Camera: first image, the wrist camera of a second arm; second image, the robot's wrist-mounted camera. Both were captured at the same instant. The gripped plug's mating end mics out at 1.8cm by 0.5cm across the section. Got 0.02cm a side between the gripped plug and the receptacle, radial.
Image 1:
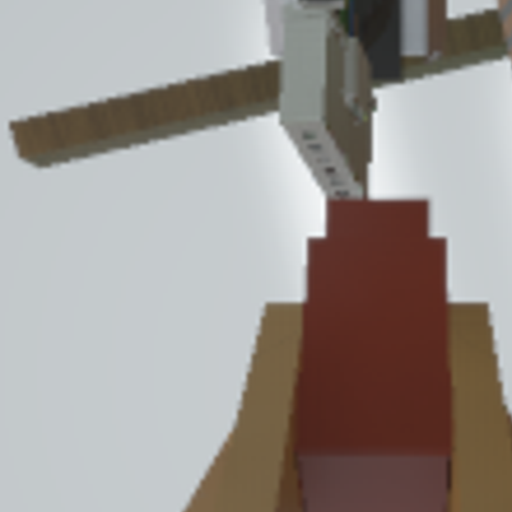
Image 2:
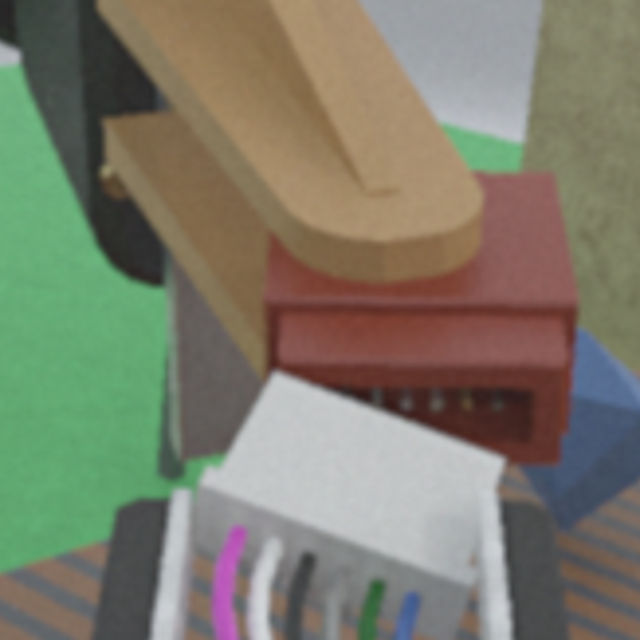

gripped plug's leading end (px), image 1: (326, 165)
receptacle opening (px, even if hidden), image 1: (380, 271)
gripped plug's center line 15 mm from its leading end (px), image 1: (331, 56)
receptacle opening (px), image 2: (422, 414)
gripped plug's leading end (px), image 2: (381, 439)
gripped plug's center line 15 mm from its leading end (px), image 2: (326, 562)
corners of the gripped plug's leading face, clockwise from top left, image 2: (276, 370), (505, 457), (485, 508), (260, 422)
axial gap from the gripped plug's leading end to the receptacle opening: 12.8 mm
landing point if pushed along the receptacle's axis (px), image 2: (380, 350)
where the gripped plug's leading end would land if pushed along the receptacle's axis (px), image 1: (322, 249)

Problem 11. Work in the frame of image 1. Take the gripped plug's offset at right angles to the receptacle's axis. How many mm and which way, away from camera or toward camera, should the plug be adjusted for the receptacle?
3.2 mm away from the camera.

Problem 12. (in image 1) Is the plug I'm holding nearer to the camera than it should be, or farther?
It's nearer than it should be.

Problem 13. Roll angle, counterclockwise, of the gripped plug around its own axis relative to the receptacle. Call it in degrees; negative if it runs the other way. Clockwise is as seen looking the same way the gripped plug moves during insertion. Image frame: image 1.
-14.4

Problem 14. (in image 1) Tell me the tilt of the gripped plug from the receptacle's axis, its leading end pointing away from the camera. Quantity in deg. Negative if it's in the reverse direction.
14.7

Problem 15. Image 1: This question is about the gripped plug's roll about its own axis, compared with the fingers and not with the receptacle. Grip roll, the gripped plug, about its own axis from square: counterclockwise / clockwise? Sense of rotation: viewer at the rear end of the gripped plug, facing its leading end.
clockwise

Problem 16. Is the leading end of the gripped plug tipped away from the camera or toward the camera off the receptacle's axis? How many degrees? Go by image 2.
0.0°
